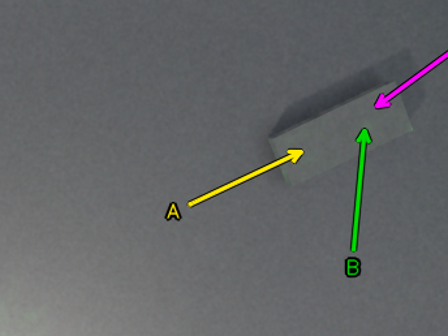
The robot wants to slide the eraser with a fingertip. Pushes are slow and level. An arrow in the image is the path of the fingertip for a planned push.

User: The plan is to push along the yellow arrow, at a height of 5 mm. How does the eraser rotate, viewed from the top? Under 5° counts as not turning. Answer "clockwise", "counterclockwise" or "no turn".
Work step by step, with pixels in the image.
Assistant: The push goes from [189, 204] to [300, 151].
In the image, it goes mostly right.
The center of mass is at [338, 134].
The push's line passes through the center of mass.
Pushing right, through the center of mass, slides it with almost no turn.
Answer: no turn
